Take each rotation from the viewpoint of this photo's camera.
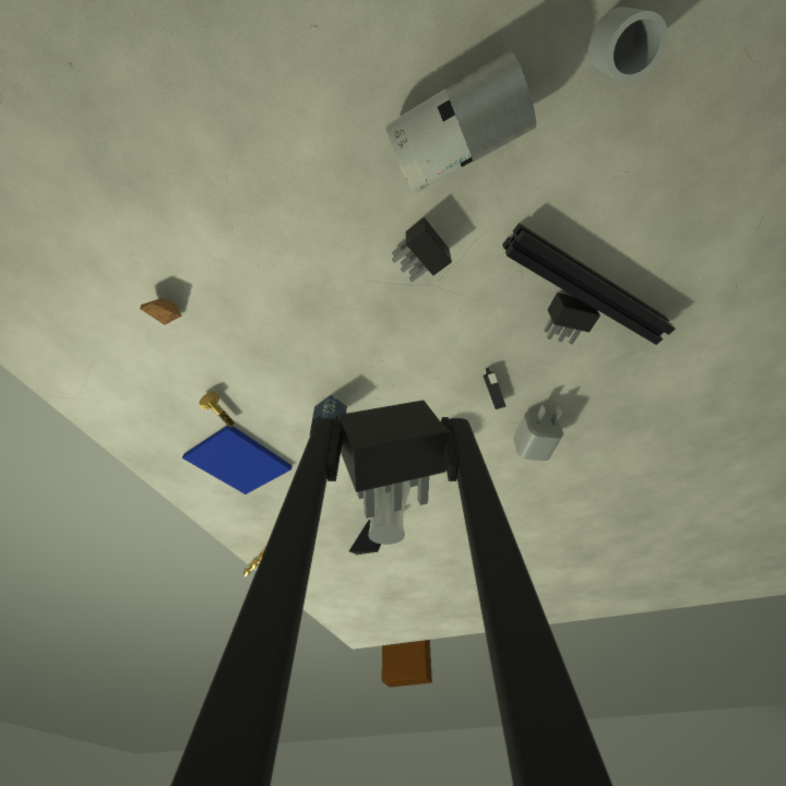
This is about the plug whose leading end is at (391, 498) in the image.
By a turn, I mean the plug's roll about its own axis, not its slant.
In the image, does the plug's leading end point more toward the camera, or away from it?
Away
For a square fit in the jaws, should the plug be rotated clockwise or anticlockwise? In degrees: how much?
Clockwise, 19°
